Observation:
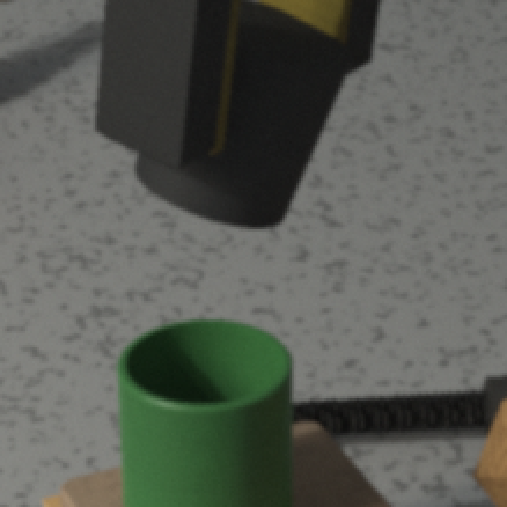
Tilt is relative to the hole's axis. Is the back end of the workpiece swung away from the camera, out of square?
Yes
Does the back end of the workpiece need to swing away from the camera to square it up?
No
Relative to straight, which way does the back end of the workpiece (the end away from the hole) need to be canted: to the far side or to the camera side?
Camera side
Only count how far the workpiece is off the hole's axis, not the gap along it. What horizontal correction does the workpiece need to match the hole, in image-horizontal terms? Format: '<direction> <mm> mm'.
left 1 mm
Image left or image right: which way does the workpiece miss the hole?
Image right
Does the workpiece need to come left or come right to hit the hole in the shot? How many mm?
Left, 1 mm
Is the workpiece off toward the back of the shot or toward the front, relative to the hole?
Toward the front
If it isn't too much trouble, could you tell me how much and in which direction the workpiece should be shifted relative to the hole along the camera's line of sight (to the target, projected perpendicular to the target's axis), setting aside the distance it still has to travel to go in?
9 mm away from the camera
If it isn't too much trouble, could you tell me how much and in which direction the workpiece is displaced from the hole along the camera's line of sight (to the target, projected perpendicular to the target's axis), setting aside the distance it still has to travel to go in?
9 mm toward the camera
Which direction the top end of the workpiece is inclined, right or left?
It is inclined to the right.
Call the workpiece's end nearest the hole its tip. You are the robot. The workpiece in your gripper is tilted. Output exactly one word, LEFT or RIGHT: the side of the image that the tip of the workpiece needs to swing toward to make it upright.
RIGHT
